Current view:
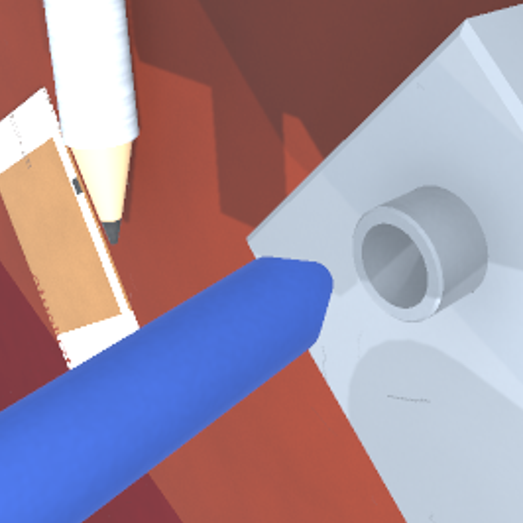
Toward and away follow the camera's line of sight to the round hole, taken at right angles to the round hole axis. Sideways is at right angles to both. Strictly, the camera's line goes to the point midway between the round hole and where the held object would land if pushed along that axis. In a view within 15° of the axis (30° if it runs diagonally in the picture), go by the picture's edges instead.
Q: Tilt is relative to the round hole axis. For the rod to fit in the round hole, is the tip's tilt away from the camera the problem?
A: Yes

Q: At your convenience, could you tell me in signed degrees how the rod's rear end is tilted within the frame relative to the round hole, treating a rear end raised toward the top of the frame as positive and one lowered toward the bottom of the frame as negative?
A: -6°

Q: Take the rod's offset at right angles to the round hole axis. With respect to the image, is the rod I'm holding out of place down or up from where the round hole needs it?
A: up

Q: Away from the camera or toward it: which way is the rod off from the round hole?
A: toward

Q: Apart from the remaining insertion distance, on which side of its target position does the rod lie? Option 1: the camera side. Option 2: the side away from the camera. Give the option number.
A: 1

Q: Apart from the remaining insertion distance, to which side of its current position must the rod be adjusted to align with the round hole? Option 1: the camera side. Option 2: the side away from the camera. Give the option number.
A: 2
